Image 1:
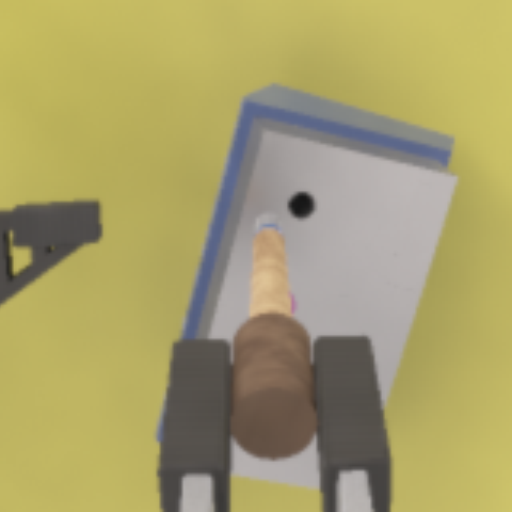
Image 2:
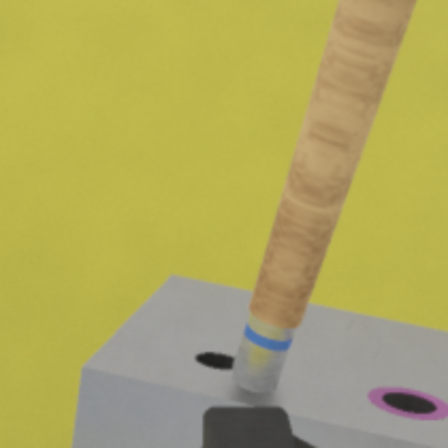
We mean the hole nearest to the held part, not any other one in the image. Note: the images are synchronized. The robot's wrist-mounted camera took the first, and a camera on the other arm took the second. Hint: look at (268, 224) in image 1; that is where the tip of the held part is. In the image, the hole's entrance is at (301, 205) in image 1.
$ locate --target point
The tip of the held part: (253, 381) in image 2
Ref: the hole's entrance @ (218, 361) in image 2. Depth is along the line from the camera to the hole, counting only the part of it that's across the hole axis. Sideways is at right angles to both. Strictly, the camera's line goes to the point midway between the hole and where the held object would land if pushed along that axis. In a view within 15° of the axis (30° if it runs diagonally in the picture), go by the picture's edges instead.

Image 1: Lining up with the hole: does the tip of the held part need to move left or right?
right
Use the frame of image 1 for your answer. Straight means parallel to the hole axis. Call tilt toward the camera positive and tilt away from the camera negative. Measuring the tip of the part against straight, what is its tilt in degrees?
+3.2°
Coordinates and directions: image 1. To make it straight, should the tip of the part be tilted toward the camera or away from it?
The tip should be tilted 3.2° away from the camera.
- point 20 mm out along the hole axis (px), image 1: (321, 236)
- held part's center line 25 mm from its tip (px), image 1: (270, 285)
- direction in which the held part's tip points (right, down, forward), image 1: [-0.01, -0.46, 0.89]
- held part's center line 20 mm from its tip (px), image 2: (309, 210)
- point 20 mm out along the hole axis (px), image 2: (243, 183)
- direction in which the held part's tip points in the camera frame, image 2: [-0.25, 0.92, 0.29]
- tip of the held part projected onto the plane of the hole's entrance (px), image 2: (252, 386)
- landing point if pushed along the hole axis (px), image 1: (268, 223)
